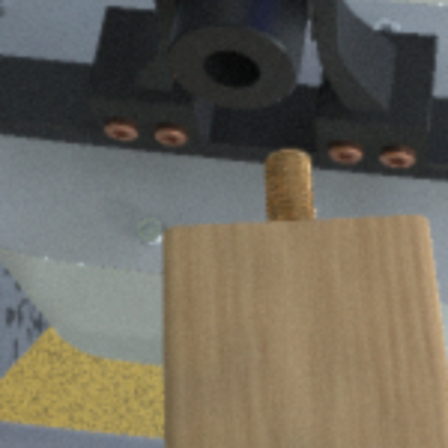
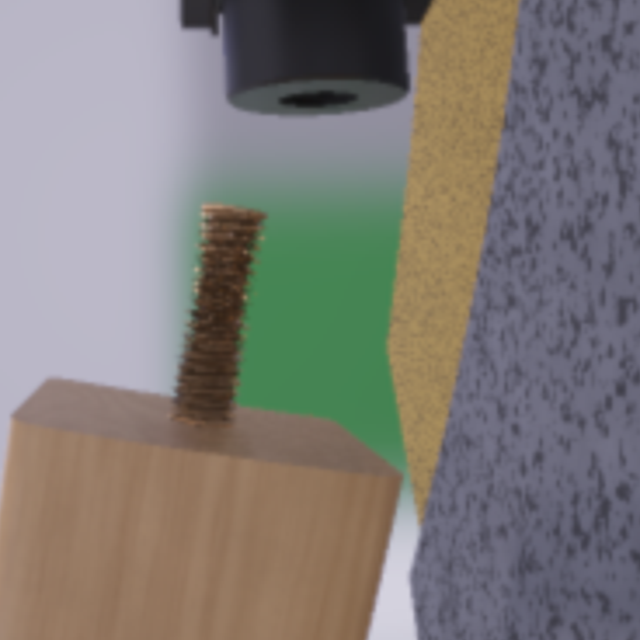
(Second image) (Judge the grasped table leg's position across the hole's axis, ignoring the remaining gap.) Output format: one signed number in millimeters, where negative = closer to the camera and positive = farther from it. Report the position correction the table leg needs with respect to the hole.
5.7
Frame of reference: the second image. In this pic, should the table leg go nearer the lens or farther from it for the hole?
Farther
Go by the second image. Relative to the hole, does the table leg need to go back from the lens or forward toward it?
Back from the lens, 5.7 mm.
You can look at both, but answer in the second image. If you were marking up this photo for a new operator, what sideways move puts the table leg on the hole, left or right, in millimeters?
Right, 7.9 mm
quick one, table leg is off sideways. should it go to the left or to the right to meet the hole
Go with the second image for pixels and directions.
to the right
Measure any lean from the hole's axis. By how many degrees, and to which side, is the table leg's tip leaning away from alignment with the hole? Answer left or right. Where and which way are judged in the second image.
11 degrees, right
